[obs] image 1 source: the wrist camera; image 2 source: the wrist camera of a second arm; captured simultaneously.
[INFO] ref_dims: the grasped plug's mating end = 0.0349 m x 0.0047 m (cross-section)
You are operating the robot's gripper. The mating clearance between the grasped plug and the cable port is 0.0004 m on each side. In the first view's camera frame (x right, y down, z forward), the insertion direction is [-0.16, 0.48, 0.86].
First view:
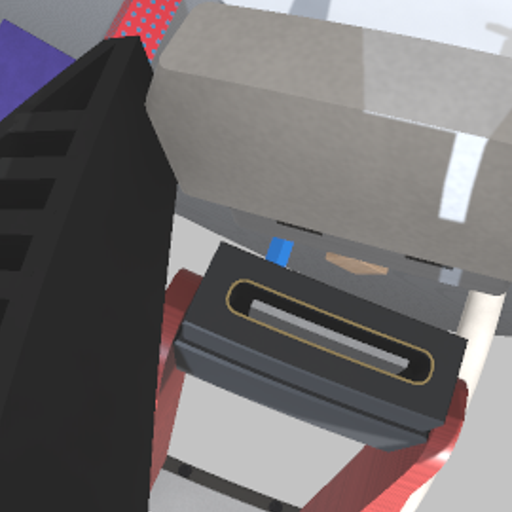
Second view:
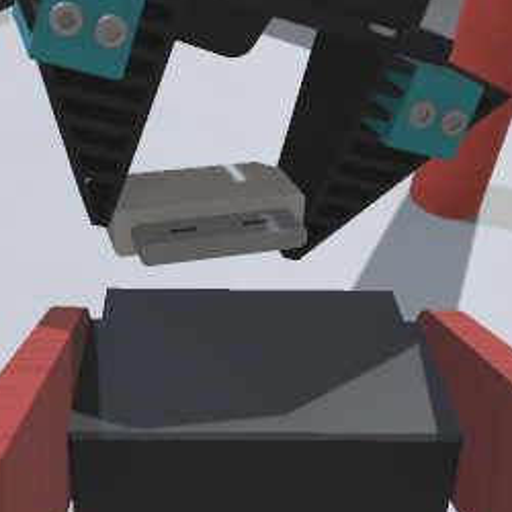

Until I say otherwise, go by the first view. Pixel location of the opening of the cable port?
[331, 333]
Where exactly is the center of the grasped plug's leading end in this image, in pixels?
[369, 245]
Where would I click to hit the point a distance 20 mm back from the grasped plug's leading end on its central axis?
[367, 144]
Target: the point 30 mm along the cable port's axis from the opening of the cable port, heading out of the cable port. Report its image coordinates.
[380, 272]
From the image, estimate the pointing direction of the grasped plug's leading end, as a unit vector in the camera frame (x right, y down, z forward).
[0.09, 0.57, 0.82]
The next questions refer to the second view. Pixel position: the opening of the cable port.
[248, 328]
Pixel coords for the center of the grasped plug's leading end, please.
[226, 247]
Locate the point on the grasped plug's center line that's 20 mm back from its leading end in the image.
[199, 205]
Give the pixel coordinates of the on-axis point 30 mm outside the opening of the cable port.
[240, 242]
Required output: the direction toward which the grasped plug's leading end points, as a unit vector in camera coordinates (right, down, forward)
[0.28, 0.46, -0.84]
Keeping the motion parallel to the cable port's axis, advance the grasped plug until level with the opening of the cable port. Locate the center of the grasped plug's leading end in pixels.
[232, 338]
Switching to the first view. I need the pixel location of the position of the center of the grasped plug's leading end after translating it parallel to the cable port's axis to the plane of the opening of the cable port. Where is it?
[320, 317]
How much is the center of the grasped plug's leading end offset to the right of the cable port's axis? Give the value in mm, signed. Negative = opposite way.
-2
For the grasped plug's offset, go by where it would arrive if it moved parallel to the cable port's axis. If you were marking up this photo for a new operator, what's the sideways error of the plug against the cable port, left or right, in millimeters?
Left, 2 mm
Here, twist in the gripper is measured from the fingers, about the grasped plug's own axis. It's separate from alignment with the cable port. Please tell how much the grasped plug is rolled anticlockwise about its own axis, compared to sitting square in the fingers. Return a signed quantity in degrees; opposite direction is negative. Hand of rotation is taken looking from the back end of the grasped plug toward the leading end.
-18
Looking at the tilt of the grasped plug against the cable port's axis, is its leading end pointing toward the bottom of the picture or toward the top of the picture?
Down
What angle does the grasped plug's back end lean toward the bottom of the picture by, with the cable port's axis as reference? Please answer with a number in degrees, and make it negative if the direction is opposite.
-6
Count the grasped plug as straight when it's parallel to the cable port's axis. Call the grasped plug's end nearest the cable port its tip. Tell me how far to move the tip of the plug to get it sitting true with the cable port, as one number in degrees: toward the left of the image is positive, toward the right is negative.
14°
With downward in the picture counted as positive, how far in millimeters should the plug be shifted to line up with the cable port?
+3 mm
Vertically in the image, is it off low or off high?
High
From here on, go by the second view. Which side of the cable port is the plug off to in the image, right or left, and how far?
Left, 3 mm
